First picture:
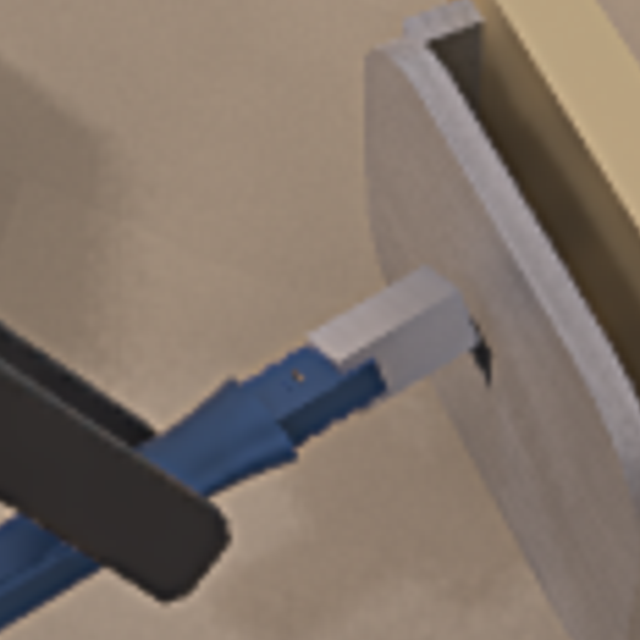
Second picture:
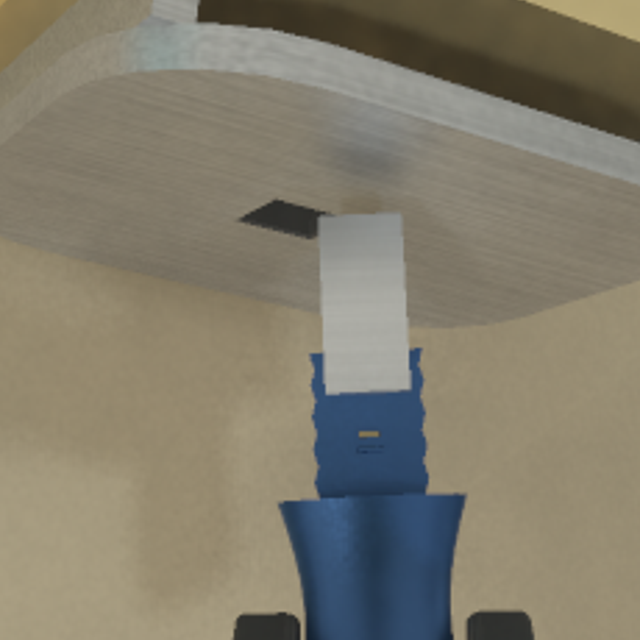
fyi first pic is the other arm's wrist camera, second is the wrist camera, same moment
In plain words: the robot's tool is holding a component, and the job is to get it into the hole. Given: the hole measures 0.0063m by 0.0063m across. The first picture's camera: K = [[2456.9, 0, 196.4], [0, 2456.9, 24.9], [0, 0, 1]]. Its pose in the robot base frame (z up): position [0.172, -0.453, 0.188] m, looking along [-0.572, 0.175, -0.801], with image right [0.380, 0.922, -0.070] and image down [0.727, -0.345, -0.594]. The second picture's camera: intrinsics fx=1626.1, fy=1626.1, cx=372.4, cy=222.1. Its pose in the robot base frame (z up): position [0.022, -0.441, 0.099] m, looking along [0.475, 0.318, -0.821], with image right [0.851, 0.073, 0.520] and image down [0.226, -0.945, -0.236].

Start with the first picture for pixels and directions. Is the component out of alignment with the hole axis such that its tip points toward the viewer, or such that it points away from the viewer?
Away

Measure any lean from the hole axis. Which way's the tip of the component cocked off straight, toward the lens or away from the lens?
Away

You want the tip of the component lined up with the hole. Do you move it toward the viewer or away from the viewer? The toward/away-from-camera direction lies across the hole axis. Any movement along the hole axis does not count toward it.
Away

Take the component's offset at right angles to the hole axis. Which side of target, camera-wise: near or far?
Near.

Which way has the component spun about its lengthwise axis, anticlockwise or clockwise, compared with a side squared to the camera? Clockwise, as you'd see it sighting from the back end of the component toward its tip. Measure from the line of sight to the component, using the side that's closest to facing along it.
Clockwise

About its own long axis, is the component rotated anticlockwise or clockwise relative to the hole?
Anticlockwise

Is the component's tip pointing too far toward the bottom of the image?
No

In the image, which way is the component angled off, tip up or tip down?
Tip up
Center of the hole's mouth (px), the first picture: [474, 341]
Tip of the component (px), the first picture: [453, 303]
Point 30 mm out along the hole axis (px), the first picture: [164, 467]
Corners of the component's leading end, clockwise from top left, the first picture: [426, 263], [460, 288], [480, 342], [447, 317]
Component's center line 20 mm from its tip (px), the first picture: [257, 421]
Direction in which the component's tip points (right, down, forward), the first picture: [0.85, -0.47, 0.24]
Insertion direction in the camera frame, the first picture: [0.92, -0.34, 0.17]
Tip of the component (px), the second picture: [359, 222]
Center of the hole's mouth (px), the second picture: [293, 220]
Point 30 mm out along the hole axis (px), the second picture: [256, 618]
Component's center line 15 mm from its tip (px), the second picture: [369, 432]
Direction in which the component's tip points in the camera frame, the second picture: [-0.05, -0.97, 0.22]
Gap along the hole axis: 2 mm
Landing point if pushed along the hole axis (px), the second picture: [362, 190]
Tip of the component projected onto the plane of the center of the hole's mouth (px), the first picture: [479, 292]

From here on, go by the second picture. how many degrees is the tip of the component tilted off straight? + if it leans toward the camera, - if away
+6°

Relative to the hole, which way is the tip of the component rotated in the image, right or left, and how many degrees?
Left, 7 degrees

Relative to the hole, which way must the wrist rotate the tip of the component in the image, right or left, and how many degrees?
Right, 7 degrees

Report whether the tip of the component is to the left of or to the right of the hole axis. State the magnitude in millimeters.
5 mm right

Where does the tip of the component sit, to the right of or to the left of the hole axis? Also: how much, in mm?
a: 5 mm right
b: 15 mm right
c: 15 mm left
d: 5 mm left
a
